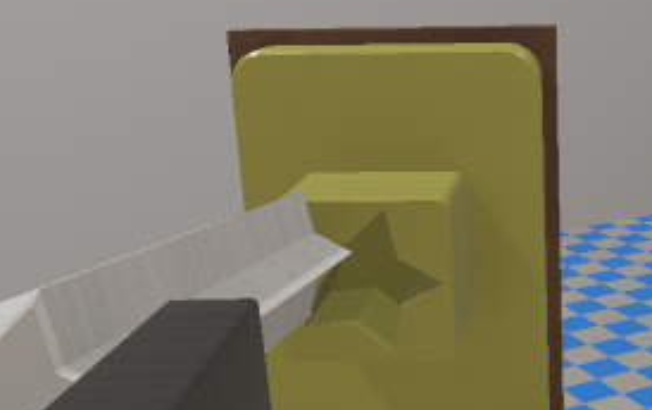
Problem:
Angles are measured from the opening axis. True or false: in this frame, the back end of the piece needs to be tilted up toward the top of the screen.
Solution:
False
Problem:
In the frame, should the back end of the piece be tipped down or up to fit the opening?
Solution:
down
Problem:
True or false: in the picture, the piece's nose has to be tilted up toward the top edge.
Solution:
True
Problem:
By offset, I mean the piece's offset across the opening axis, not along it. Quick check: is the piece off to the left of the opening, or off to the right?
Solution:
It's off to the left.
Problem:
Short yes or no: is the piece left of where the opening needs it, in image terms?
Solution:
Yes
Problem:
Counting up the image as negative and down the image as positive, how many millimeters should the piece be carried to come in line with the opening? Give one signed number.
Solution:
+7.0 mm
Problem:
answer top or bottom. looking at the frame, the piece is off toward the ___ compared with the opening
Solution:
top
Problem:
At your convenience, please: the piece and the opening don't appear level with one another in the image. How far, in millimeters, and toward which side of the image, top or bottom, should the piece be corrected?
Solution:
Toward the bottom, 7.0 mm
